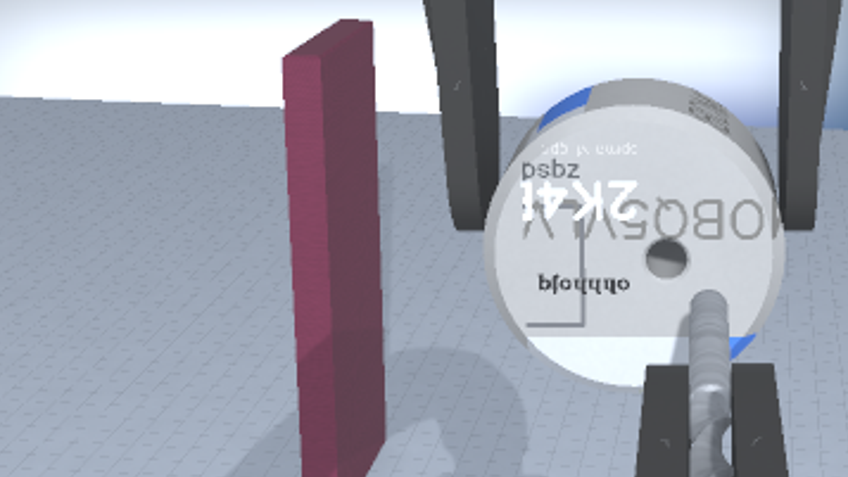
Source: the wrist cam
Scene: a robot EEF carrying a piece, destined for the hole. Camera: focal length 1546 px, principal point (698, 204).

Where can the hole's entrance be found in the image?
(666, 260)

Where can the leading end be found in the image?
(708, 306)

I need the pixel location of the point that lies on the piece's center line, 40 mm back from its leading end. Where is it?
(710, 444)

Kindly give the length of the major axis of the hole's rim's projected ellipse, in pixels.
42 px

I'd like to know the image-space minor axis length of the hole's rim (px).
39 px

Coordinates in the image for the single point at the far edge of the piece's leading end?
(708, 320)

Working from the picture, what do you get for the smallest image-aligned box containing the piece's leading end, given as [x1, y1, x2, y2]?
[693, 292, 723, 320]

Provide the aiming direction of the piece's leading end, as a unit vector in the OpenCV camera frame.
[0.00, -0.27, 0.96]

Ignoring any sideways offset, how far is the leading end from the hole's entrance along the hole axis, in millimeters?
8.7 mm

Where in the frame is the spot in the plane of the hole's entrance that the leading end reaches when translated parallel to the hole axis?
(708, 283)

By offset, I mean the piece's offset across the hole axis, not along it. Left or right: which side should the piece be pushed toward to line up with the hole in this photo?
left

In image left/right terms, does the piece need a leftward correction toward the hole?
Yes

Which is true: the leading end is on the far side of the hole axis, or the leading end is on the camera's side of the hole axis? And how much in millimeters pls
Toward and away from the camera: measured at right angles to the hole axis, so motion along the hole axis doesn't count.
Far side, 2.9 mm
